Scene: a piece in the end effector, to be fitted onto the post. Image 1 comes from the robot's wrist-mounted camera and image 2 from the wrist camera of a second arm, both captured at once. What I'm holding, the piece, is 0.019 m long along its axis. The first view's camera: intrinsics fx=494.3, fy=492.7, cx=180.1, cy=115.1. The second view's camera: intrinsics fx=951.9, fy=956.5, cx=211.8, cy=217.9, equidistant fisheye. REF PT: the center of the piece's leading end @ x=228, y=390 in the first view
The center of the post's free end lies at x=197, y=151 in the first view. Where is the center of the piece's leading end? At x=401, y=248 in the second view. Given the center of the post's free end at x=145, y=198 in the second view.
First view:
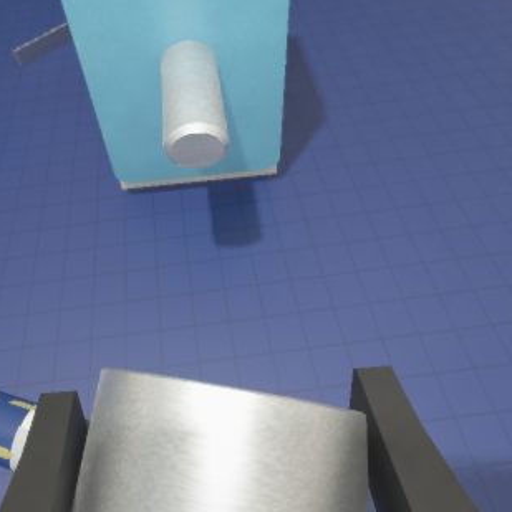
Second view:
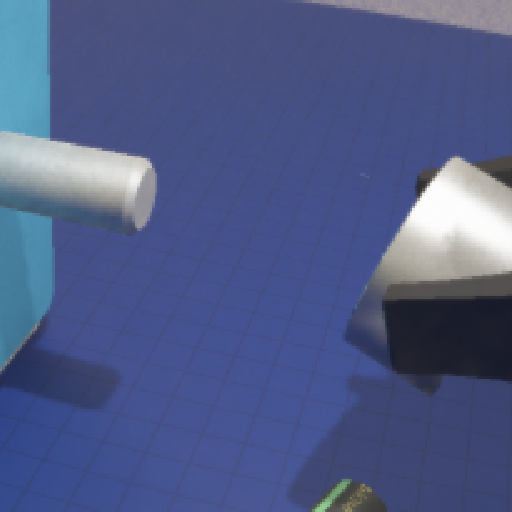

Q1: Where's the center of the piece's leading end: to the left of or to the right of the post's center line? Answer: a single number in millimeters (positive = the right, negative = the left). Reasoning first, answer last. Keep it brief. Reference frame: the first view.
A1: Leading end at x=228, y=390, post at x=197, y=151
Gap along the axis ≈ 49.4 mm
Pushed straight on, it lands at x=202, y=150
Its miss has a component of 5.3 px to the right
Scale that way ≈ 4.46 px/mm
Offset = 5.3 / 4.46 = 1.2 mm
Answer: 1.2

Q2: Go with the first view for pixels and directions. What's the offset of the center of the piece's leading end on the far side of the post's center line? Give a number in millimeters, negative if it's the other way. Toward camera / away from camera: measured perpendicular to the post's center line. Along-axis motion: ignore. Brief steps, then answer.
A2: The first view: leading end at x=228, y=390, post at x=197, y=151
The second view: leading end at x=401, y=248, post at x=145, y=198
Let g be the gap along the axis, d the offset away from the first view's camera, and s the offset to the right in the first view
s ≈ 1.2 mm
In the first view it looks 36.8 mm out along the axis: 0.74 g + 0.67 d = 36.8
In the second view it looks -0.6 mm across the axis (down is positive): 0.86 d - 0.5 s = -0.6
Solving: g = 49.7 mm, d = 0.0 mm
Answer: 0.0

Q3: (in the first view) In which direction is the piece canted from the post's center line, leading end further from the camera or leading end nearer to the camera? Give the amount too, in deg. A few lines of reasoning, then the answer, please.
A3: If it were straight, the piece would be seen about 73° from end-on
It's seen about 89° from end-on
Its tail end leans 89 - 73 = 16° further from the camera, so its leading end points nearer to the camera
Answer: 16 deg nearer

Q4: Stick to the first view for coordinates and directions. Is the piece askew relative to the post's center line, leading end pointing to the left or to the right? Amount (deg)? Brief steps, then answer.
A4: Leading end at x=228, y=390
10 mm back along its center line: x=221, y=469
If it were straight, that would be at x=237, y=469
The difference has a component of 16.3 px to the left
At about 7.14 px/mm, that's 16.3 / 7.14 = 2.3 mm
Its tail end leans asin(2.3 / 10) = 13° that way, so its leading end points to the right
Answer: 13 deg right

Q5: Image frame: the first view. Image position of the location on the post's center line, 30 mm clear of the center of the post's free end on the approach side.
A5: x=209, y=274

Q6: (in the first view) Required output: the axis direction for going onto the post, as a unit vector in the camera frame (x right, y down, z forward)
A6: [-0.05, -0.69, 0.72]

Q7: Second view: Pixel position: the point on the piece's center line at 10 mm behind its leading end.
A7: x=447, y=277

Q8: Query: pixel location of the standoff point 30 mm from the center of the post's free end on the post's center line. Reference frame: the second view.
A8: x=297, y=230

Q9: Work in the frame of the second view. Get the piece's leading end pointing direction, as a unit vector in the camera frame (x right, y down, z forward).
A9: [-0.81, -0.52, 0.28]

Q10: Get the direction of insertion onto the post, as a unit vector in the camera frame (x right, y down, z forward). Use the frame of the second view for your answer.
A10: [-0.95, -0.20, 0.23]

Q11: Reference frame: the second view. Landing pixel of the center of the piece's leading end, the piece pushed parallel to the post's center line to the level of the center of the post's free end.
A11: x=147, y=195

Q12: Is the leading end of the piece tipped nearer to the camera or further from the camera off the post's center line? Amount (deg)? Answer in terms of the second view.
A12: 4 deg further

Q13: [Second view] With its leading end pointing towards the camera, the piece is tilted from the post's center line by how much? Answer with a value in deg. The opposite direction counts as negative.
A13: -4
